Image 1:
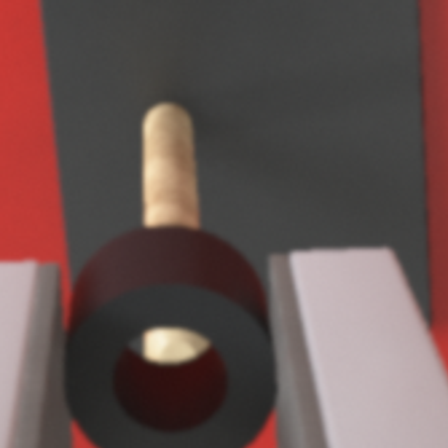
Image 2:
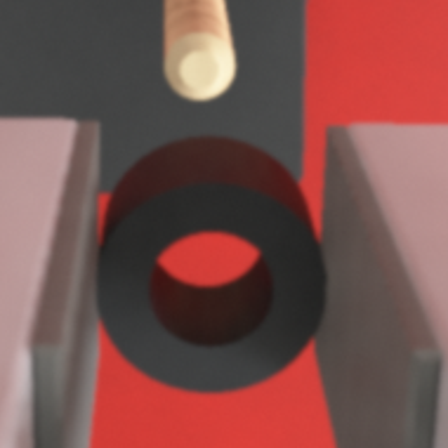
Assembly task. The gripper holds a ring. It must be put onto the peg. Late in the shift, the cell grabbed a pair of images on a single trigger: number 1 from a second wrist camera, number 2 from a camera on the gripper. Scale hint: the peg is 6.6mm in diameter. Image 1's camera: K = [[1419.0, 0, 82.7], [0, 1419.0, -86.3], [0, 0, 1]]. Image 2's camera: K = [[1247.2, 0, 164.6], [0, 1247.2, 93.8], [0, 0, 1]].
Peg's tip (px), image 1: (177, 357)
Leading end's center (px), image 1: (168, 313)
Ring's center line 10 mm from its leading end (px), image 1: (170, 373)
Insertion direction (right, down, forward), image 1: [0.04, -0.25, 0.97]
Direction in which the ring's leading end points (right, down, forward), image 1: [0.04, -0.25, 0.97]
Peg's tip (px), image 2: (199, 70)
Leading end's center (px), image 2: (206, 233)
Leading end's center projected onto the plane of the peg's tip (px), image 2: (203, 186)
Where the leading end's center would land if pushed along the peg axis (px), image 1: (166, 254)

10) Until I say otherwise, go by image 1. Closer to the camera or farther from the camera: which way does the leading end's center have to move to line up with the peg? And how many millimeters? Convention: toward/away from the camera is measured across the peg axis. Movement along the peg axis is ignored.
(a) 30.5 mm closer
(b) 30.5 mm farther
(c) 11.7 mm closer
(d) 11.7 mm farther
d

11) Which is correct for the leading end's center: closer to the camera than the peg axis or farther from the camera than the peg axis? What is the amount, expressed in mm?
Closer, 11.7 mm

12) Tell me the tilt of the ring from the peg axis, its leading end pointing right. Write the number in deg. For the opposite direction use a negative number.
0

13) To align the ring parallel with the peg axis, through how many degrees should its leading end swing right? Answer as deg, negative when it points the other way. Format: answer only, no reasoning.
0
